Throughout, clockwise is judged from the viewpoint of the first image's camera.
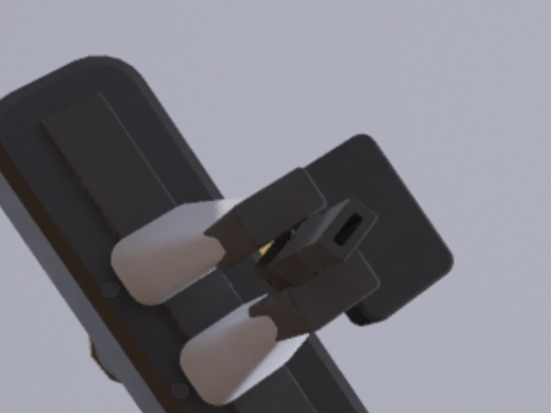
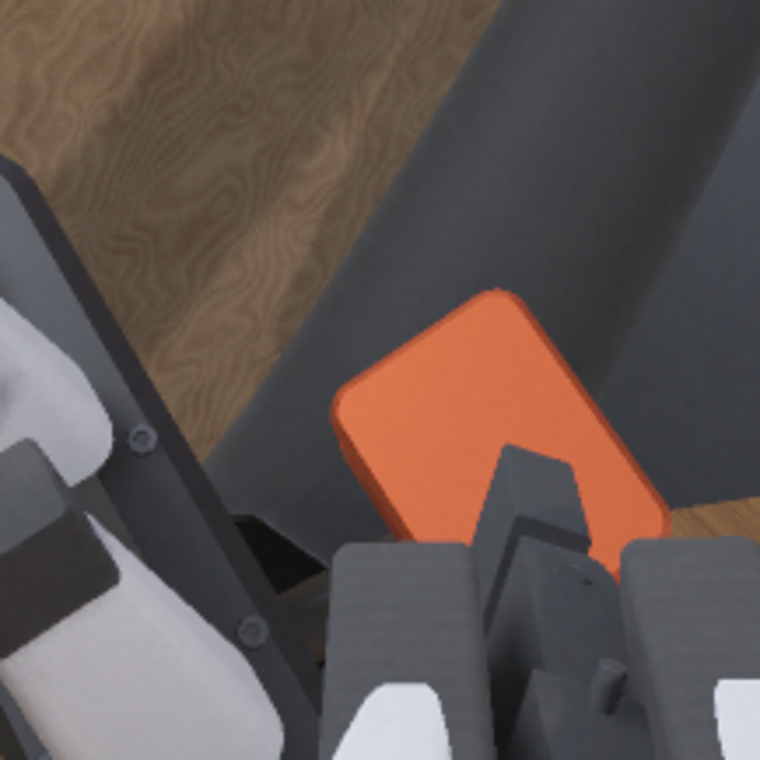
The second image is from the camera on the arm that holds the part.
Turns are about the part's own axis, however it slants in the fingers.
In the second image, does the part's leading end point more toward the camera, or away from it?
Away

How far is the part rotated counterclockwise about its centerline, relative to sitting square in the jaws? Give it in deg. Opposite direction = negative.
18.9
